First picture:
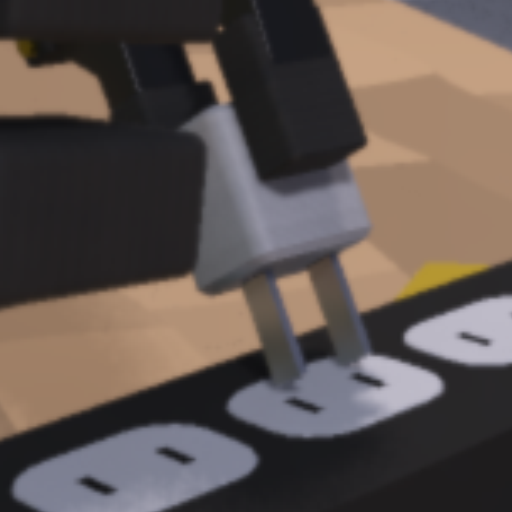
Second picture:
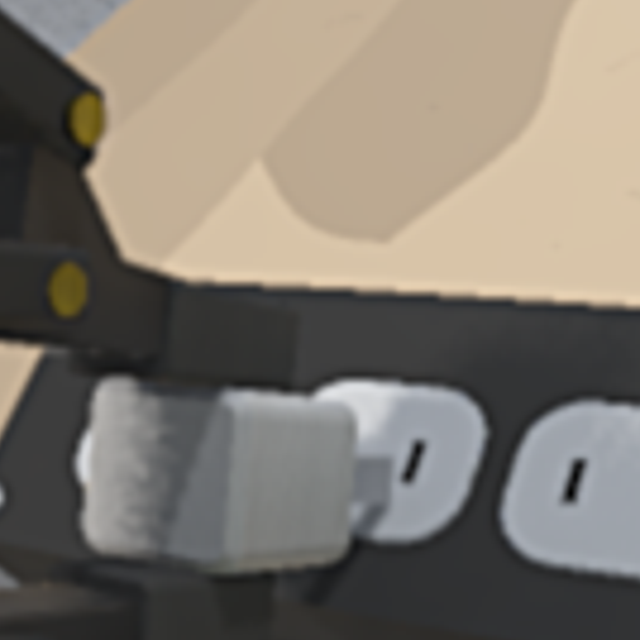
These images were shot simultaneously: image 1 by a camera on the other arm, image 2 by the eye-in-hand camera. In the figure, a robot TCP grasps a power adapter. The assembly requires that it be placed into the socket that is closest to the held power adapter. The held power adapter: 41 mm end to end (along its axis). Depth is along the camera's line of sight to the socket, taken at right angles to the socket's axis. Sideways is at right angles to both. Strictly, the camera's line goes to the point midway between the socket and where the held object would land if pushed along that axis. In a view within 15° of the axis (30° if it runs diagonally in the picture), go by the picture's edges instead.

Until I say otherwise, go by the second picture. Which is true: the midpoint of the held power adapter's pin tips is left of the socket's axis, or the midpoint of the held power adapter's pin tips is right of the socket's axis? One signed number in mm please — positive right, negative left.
-4.0

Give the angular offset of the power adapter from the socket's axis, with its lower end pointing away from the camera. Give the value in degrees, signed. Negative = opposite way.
19
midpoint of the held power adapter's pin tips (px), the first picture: (325, 371)
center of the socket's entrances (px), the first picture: (336, 392)
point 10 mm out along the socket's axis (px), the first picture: (334, 327)
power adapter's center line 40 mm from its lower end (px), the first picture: (237, 122)
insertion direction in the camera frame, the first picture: [0.00, 0.98, 0.17]
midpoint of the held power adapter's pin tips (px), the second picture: (348, 473)
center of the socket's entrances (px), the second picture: (372, 456)
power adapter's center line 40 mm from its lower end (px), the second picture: (161, 473)
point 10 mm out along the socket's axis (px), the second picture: (346, 418)
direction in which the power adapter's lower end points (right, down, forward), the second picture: [0.39, 0.04, 0.92]
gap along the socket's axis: 1.8 mm
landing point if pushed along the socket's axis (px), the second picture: (353, 480)
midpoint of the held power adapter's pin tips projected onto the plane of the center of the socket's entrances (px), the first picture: (325, 383)
